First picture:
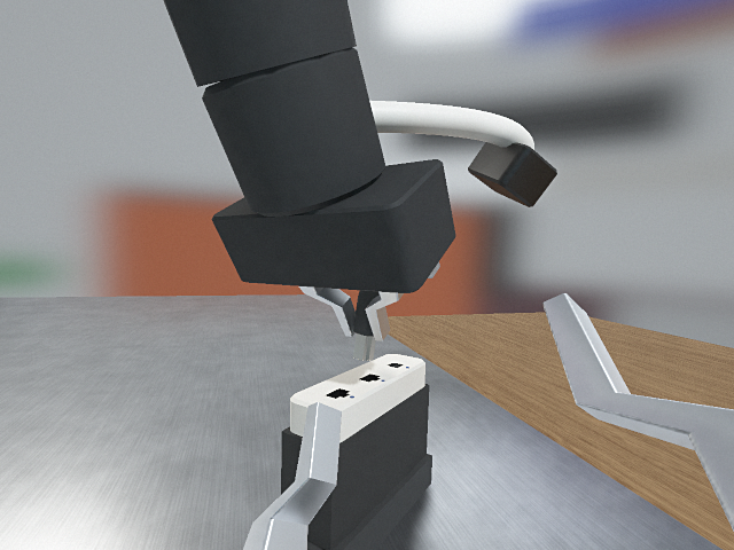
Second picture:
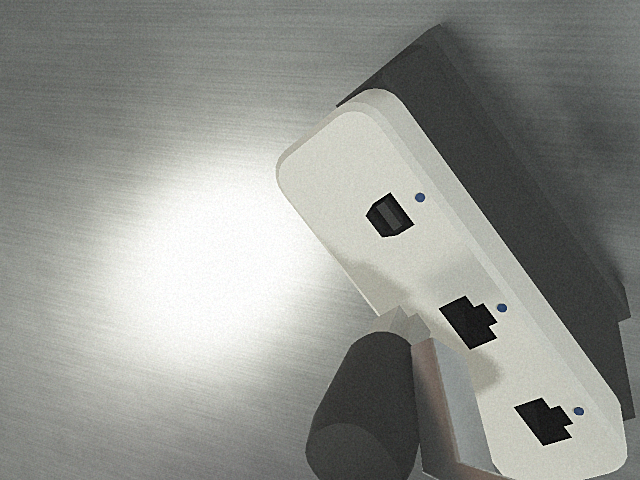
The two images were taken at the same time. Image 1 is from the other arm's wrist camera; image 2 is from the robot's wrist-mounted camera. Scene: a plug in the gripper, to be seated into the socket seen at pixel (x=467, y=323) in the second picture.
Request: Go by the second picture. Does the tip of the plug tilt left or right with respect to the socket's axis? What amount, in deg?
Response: 1.5° left
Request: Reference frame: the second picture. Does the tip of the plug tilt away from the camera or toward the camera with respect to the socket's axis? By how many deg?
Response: 6.6° away
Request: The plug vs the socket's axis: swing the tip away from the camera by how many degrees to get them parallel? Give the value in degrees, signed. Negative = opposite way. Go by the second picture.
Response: -6.6
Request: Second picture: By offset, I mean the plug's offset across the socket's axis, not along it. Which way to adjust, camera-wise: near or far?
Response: Near.
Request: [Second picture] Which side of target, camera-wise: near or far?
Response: Far.
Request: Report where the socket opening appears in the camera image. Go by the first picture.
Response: x=369, y=377
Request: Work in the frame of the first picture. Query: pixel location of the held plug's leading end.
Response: x=363, y=357
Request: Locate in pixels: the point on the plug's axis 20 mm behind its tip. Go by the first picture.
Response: x=368, y=324
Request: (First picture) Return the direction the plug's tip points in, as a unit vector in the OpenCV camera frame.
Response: [-0.15, 0.99, 0.09]
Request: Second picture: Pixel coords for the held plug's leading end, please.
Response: x=402, y=333
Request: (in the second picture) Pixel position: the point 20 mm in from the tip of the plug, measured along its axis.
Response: x=383, y=384
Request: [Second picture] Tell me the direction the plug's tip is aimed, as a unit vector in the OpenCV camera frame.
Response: [0.31, -0.32, 0.90]
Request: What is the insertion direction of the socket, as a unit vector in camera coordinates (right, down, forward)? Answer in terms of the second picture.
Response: [0.35, -0.41, 0.84]
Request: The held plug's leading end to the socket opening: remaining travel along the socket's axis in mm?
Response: 7.8 mm
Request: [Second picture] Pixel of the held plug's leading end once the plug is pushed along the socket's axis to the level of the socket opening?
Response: x=410, y=313
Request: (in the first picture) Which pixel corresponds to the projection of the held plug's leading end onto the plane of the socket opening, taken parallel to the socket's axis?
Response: x=362, y=370
